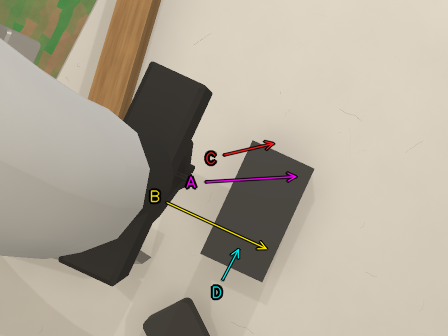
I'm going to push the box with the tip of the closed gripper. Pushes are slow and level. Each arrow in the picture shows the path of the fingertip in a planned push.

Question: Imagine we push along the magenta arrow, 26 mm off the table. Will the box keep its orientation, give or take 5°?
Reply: No.
